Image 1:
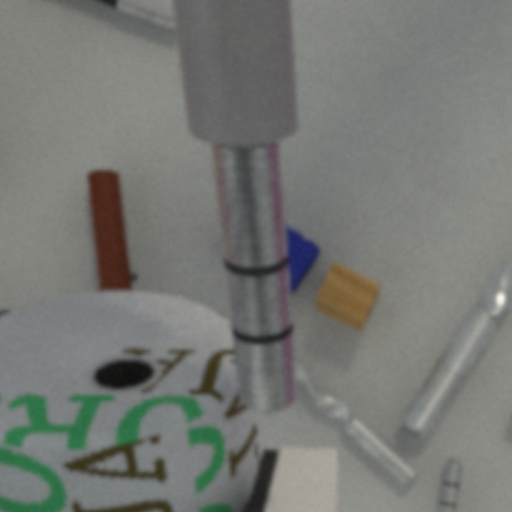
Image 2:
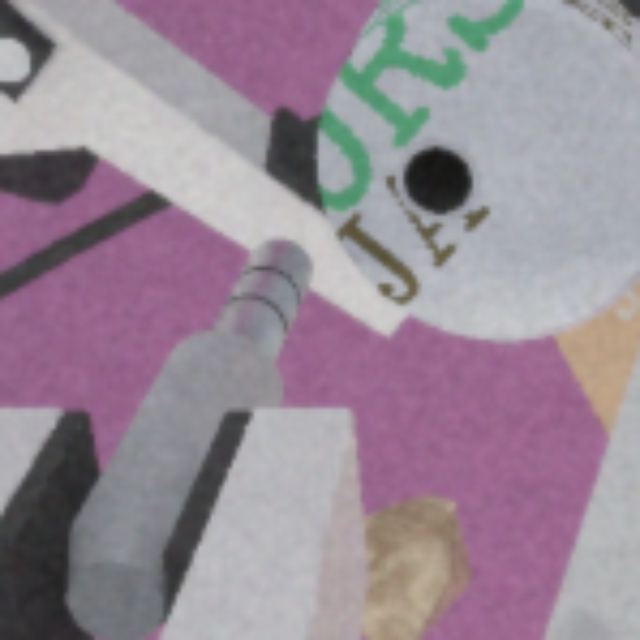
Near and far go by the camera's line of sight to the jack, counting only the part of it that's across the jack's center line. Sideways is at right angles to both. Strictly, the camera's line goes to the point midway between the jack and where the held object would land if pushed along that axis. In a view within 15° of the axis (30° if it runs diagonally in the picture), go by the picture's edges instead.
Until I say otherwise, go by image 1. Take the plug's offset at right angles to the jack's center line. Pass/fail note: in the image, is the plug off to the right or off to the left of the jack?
Off to the right
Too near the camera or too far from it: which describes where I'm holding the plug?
Too near the camera.
